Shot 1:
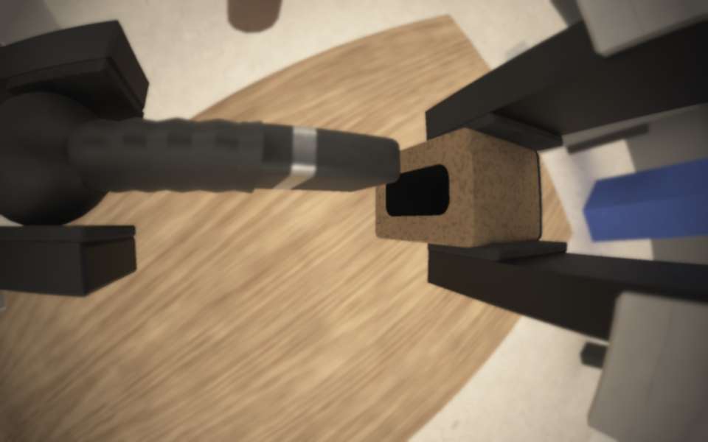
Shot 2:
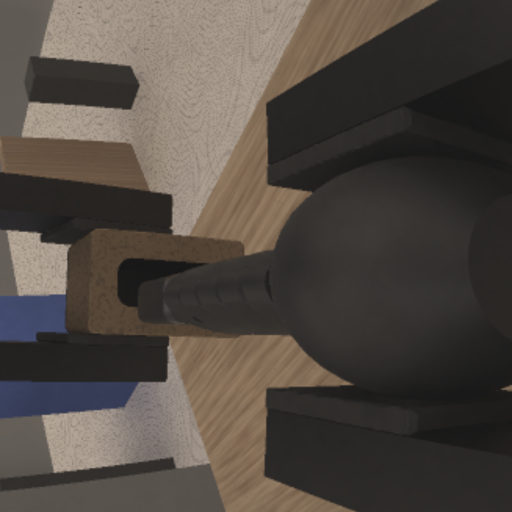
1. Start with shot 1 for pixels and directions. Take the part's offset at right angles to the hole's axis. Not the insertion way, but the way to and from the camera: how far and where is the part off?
1 mm too far from the camera

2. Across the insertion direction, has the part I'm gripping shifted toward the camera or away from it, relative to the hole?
It has shifted away from the camera.

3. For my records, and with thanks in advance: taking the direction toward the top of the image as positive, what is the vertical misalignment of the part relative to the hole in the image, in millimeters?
+4 mm
